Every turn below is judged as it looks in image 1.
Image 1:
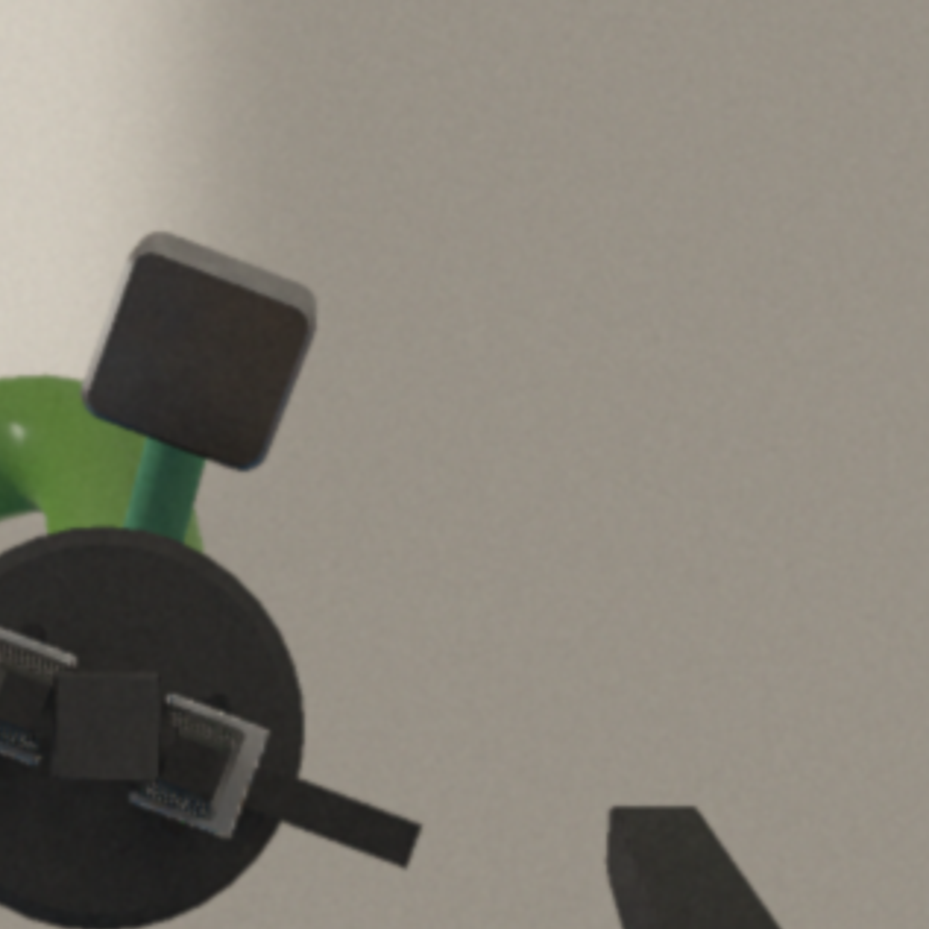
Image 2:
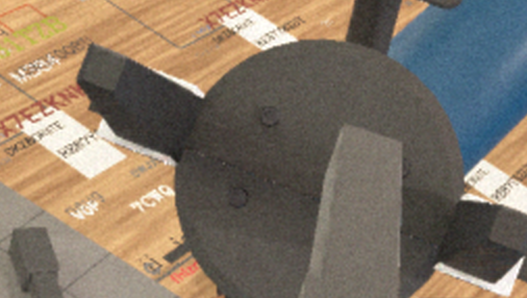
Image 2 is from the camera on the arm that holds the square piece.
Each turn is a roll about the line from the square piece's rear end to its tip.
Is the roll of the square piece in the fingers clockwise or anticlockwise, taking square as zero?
Anticlockwise
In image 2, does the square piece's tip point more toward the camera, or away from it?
Away
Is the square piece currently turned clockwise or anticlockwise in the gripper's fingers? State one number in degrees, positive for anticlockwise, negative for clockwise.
19.9
